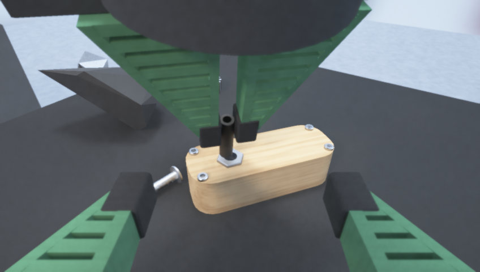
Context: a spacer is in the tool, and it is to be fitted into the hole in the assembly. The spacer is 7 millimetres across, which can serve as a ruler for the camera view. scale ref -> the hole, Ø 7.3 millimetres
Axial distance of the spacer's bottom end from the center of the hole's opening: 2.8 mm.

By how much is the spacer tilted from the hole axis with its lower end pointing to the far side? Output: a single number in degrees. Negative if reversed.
17
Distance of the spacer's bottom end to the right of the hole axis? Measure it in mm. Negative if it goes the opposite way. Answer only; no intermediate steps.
-2
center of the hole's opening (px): (230, 156)
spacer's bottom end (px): (225, 152)
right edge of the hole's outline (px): (237, 156)
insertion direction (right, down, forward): [-0.01, 0.81, 0.58]
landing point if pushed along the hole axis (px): (226, 156)
